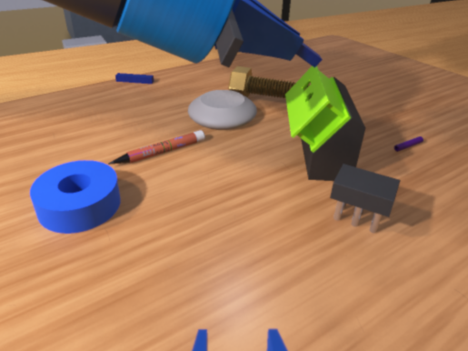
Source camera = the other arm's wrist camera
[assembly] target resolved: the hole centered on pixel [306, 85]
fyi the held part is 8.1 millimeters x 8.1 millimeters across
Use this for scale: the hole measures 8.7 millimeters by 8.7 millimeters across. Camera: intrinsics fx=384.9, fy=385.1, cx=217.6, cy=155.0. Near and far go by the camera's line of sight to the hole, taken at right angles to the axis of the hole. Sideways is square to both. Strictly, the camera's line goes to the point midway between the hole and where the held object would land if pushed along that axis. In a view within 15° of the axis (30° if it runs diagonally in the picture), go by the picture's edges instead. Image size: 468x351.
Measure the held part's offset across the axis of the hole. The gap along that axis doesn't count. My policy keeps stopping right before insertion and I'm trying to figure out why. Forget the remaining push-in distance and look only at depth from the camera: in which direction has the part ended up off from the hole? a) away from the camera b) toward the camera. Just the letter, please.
b
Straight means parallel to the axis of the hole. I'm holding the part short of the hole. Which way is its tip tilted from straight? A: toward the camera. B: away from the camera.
B
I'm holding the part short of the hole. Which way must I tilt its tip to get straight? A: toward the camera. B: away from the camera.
A
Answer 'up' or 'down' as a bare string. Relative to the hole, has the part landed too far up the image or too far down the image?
up
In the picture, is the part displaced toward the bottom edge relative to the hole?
No
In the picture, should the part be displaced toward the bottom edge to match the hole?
Yes
